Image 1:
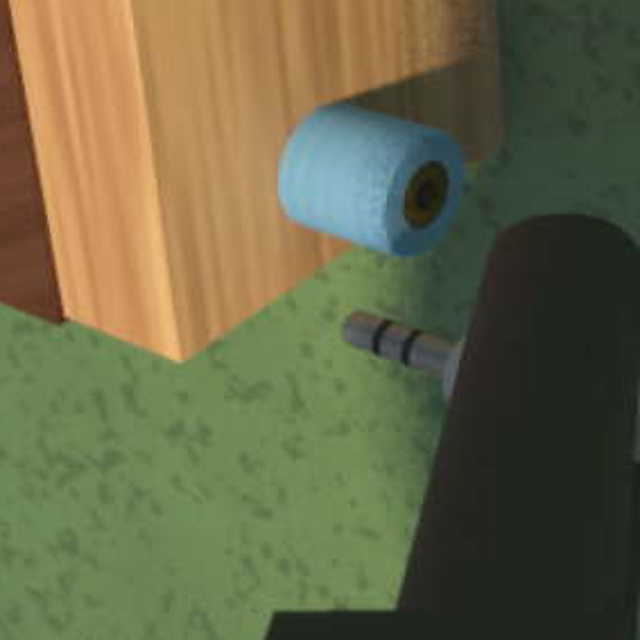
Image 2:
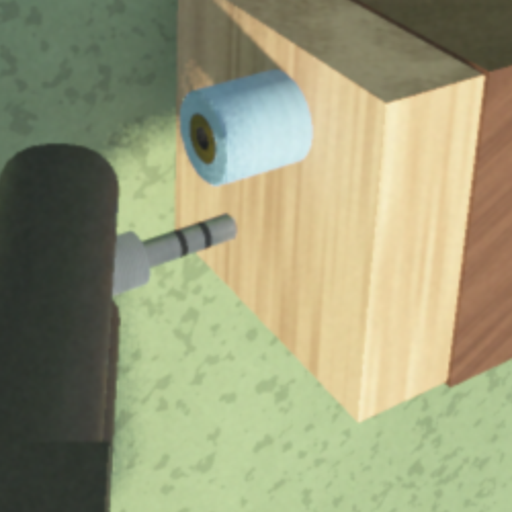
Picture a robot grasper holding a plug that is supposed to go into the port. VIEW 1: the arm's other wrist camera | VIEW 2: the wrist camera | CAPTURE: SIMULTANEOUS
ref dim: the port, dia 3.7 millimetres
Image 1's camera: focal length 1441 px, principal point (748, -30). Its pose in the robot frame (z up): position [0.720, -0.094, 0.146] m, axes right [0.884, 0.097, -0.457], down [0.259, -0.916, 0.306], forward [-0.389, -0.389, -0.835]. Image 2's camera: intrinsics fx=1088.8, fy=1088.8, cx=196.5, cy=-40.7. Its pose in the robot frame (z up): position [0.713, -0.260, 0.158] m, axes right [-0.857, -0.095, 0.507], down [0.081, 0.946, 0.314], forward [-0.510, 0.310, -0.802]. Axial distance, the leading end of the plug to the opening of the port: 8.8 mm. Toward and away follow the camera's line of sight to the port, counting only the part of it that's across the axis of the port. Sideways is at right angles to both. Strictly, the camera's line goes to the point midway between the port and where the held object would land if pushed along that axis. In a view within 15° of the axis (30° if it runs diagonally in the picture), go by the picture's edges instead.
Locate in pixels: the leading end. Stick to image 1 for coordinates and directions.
(350, 325)

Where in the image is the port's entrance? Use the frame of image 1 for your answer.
(426, 194)

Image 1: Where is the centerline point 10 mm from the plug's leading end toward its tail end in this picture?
(432, 354)

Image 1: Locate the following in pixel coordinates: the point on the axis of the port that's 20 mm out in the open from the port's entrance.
(574, 240)

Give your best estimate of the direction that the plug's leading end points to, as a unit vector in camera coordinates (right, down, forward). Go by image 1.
[-0.89, -0.17, 0.42]

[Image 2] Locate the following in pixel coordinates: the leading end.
(232, 225)

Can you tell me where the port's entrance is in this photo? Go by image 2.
(202, 138)

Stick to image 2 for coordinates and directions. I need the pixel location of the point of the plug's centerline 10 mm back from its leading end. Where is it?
(165, 248)

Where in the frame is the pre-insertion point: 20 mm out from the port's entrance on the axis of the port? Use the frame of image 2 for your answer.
(81, 173)

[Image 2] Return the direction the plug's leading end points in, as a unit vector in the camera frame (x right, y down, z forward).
[0.86, -0.17, 0.48]

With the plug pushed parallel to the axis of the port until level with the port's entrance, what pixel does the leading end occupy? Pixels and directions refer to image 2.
(287, 206)

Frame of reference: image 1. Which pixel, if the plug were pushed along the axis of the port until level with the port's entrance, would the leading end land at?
(282, 301)

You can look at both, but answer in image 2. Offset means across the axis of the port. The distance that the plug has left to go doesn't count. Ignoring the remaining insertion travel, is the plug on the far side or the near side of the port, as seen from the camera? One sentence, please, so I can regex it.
It is on the near side.

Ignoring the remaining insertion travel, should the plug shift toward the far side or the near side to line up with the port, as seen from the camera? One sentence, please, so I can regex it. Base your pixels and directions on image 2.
It should shift toward the far side.

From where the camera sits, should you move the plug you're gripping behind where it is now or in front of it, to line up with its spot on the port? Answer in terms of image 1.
Behind

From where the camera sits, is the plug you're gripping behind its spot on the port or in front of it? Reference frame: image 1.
In front
